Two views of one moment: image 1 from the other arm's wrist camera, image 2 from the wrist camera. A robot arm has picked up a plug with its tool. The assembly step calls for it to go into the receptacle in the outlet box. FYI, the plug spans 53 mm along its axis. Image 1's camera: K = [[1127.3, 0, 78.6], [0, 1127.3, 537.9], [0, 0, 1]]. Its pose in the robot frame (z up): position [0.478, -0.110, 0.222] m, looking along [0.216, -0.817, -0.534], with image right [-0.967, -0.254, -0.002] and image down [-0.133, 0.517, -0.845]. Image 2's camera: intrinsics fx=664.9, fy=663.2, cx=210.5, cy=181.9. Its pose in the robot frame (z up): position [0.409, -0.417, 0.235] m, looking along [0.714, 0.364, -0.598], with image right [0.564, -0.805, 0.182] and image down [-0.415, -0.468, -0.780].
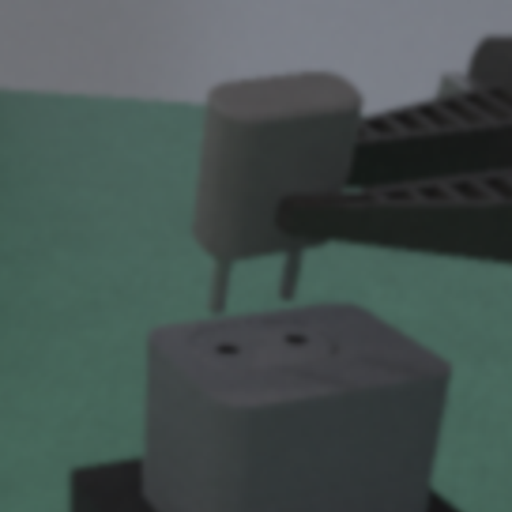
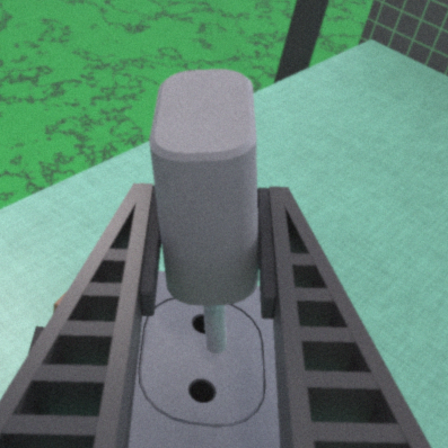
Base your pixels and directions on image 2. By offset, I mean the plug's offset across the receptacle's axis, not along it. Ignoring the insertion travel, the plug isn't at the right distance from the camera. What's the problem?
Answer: It's too far from the camera.
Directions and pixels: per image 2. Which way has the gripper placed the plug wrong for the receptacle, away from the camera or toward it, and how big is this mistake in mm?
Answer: Away from the camera, 3.6 mm.
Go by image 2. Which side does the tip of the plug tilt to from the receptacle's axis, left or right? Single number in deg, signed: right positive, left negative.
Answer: +13.7
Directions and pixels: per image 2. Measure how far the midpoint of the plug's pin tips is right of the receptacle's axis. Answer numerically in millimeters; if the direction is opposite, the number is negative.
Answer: +0.5
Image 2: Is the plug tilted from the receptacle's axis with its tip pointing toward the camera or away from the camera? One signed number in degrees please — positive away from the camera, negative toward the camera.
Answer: 0.0
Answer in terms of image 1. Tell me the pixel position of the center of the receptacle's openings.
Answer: (262, 344)
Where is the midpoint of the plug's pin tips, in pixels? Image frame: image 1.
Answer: (251, 303)
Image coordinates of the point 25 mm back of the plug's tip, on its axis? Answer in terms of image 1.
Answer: (266, 211)
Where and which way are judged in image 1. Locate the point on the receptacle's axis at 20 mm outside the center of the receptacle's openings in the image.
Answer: (269, 266)
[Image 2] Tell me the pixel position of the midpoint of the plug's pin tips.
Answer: (217, 314)
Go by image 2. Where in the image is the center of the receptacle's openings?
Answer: (203, 355)
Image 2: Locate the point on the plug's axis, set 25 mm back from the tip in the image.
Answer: (211, 228)
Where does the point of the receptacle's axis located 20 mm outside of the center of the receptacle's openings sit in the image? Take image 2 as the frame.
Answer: (219, 297)
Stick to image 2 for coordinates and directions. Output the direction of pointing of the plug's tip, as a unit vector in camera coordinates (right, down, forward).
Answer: [0.05, 0.82, 0.57]
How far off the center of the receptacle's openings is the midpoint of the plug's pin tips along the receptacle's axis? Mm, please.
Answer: 10.7 mm
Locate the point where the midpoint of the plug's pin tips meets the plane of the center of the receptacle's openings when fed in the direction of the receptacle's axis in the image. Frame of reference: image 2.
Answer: (208, 344)
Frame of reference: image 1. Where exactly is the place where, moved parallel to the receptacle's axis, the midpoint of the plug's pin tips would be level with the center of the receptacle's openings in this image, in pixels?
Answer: (247, 344)
